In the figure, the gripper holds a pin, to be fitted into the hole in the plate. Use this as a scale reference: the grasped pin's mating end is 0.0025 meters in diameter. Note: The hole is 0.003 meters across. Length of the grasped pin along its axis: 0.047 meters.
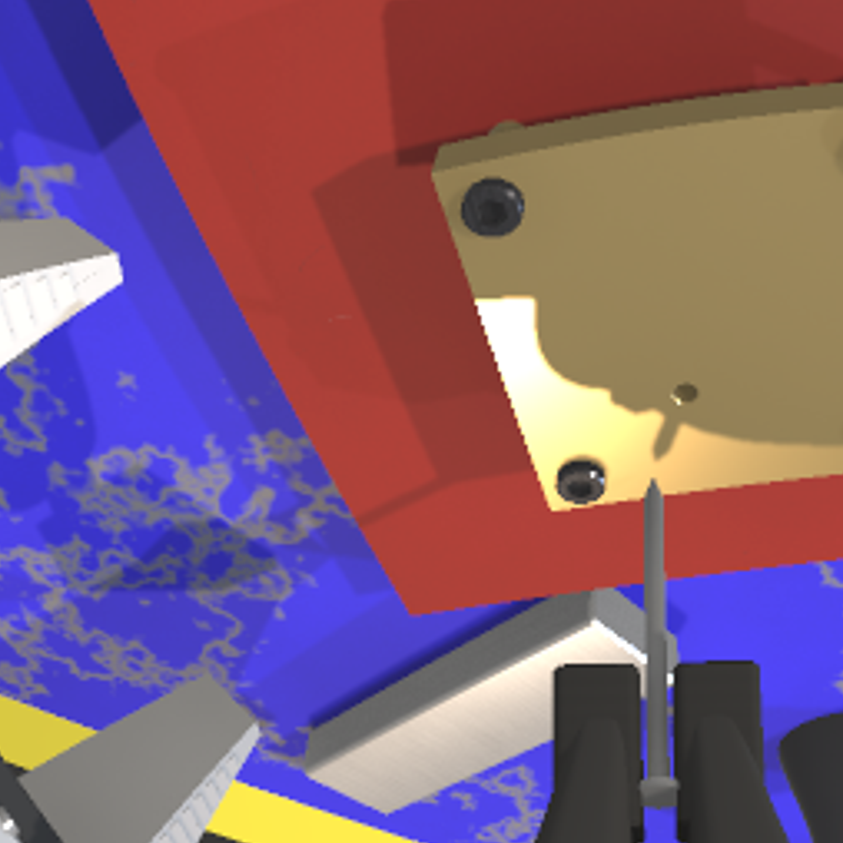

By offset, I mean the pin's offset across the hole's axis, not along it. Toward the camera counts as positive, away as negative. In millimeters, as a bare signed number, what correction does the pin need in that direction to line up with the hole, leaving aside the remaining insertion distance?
12.8
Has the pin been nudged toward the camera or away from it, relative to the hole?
Away from it
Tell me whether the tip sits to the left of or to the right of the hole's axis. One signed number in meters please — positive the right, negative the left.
-0.0044
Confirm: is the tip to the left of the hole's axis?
Yes
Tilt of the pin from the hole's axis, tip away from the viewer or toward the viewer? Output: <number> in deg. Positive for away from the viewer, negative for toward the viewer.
0
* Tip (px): (653, 478)
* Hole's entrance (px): (685, 394)
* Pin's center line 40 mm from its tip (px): (657, 737)
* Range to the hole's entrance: 13.5 cm
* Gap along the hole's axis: 0.0021 m
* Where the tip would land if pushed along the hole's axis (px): (653, 467)
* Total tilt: 0°
